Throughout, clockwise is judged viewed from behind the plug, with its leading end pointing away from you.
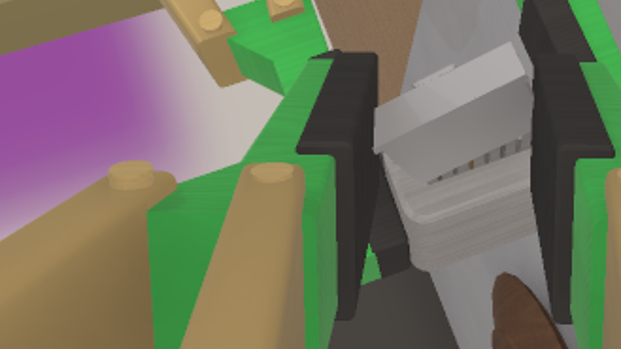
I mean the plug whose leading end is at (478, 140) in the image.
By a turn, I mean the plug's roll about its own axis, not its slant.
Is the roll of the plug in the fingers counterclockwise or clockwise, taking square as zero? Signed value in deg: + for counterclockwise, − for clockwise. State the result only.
21.8
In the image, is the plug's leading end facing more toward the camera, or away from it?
Away
